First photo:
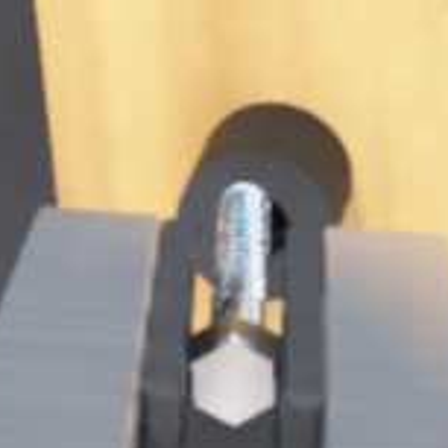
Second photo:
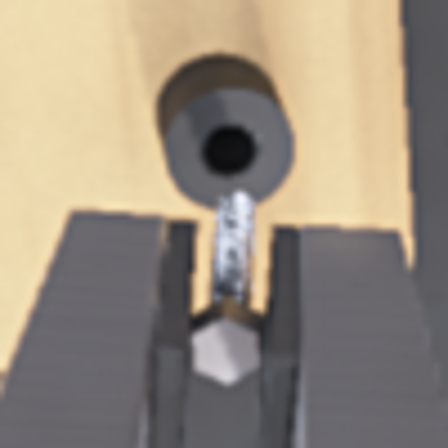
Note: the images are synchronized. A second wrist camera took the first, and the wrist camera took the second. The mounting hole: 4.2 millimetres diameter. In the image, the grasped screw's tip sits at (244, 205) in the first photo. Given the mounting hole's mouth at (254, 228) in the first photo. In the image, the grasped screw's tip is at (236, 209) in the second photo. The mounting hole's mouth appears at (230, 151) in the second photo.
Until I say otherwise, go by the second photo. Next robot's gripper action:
Swing the grasped screw's rear end 8 deg to the right, pivoting on its tip. Move the grasped screw 0.9 mm to the right and 3.0 mm toward the viewer. Then slide it straight in.
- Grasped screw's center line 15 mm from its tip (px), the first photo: (237, 321)
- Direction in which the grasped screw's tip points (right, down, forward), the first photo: [0.06, -0.27, 0.96]
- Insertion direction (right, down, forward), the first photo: [0.21, -0.28, 0.94]
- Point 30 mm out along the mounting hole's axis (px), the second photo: (289, 334)
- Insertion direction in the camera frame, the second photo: [-0.09, -0.26, 0.96]
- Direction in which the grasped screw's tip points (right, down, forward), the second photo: [0.06, -0.27, 0.96]
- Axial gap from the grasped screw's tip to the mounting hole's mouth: 3.6 mm
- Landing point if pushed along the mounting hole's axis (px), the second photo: (230, 190)
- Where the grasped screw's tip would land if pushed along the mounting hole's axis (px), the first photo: (254, 181)
